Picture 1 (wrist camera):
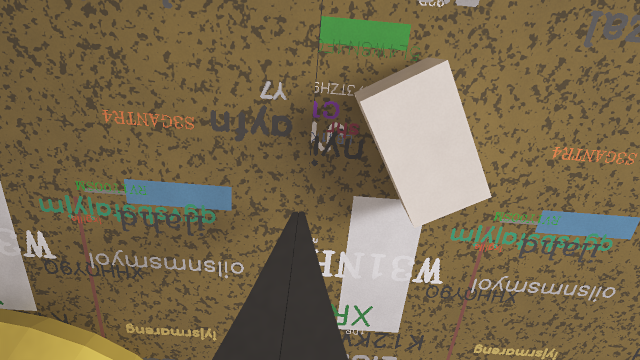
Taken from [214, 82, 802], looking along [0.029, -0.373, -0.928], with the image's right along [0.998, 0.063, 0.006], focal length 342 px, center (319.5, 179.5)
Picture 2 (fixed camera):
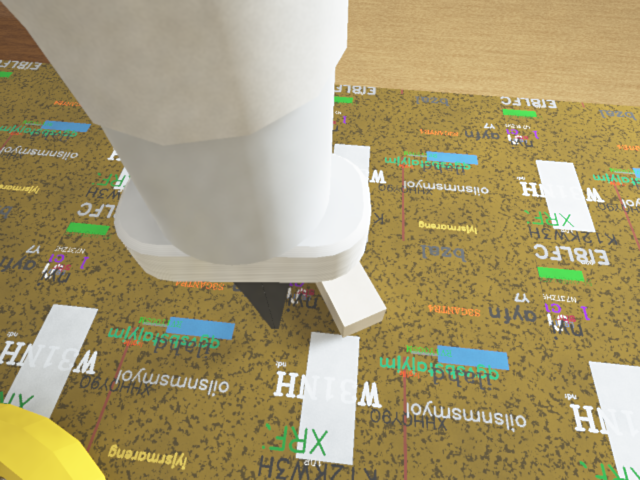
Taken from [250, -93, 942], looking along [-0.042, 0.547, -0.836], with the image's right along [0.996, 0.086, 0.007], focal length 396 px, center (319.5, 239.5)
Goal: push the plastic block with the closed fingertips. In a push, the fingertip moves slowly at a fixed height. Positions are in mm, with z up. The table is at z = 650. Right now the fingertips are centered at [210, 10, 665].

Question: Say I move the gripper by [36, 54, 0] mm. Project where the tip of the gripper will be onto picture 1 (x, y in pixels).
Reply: [396, 98]

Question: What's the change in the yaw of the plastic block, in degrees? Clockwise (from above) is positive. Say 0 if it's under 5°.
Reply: 27

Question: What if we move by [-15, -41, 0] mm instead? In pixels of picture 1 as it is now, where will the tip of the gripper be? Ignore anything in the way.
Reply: [265, 286]

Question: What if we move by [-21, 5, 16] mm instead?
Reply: [244, 220]

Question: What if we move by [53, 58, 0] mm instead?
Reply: [440, 90]

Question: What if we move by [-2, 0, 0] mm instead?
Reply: [295, 214]
